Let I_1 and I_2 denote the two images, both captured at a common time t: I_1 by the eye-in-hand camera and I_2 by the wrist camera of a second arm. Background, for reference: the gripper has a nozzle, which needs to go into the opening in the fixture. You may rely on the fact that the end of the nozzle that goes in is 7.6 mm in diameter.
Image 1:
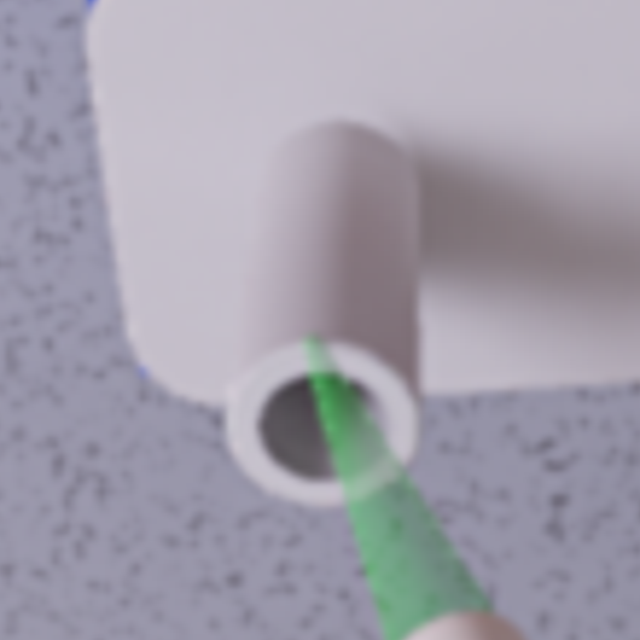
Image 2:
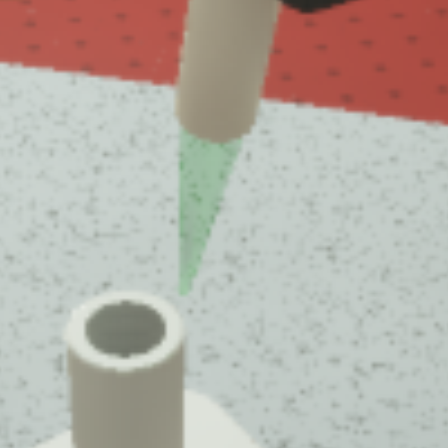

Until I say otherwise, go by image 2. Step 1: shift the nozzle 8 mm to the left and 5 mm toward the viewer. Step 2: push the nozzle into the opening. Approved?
Not yet. Swing the nozzle's back end 5° to the left and 16° away from the viewer, pivoting on its leading end. Then make that move, and push it straight in.
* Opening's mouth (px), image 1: x=324, y=428
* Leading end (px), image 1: x=312, y=341
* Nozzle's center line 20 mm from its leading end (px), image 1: x=382, y=500
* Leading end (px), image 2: x=183, y=290
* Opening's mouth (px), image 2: x=125, y=328
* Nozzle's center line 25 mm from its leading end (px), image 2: x=203, y=177
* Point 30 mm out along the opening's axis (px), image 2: x=120, y=143
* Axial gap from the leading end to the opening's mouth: 2 mm
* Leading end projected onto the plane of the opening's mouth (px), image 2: x=183, y=301
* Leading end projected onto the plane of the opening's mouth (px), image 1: x=313, y=328

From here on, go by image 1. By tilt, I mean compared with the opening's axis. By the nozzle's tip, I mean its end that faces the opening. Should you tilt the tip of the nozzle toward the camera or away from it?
away

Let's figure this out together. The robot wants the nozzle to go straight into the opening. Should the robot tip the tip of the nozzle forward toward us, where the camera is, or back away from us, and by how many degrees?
Back away from us, 2 degrees.
